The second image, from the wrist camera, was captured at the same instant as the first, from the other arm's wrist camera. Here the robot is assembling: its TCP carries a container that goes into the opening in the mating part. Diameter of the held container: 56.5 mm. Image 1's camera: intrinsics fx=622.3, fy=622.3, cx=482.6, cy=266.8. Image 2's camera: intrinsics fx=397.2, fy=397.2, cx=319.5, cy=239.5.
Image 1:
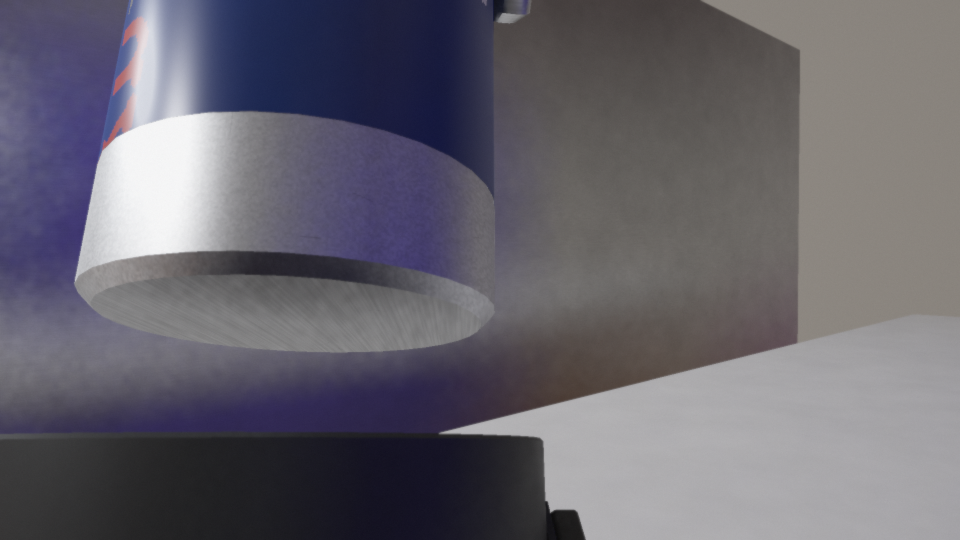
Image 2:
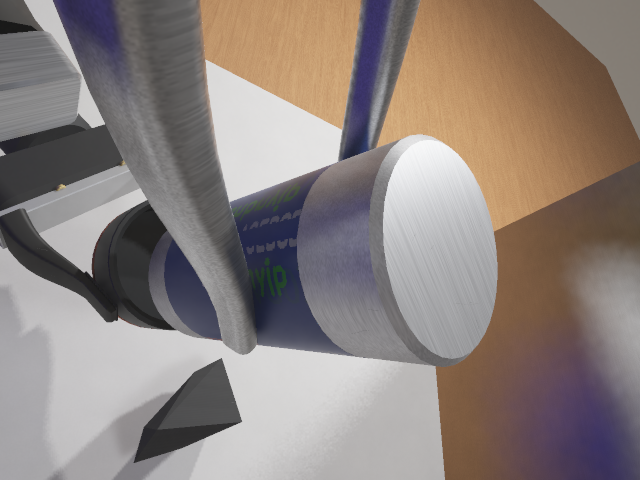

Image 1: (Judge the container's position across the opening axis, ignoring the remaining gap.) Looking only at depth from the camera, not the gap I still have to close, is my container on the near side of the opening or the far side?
It's on the far side.
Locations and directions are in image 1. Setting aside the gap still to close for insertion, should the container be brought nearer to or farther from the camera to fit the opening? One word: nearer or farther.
nearer
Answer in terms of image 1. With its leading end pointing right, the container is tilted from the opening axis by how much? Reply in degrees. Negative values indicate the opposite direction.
0
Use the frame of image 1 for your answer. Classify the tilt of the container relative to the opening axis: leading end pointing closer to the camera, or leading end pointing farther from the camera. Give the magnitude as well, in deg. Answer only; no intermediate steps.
0 degrees
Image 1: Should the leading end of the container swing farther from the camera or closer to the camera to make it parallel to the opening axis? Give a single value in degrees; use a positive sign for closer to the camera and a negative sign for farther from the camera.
0
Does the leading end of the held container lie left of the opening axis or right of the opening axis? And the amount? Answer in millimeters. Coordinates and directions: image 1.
Right, 2.1 mm
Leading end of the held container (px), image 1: (301, 324)
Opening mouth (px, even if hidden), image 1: (275, 440)
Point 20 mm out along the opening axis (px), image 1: (288, 283)
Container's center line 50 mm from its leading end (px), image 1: (325, 32)
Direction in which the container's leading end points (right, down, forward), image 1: [0.00, 0.96, -0.29]
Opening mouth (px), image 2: (182, 261)
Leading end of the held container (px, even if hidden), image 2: (209, 275)
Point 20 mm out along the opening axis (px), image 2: (201, 257)
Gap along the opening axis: 16.5 mm
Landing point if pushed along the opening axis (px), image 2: (192, 277)
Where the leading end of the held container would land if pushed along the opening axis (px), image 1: (292, 441)
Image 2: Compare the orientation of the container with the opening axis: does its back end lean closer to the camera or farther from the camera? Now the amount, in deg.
0 degrees
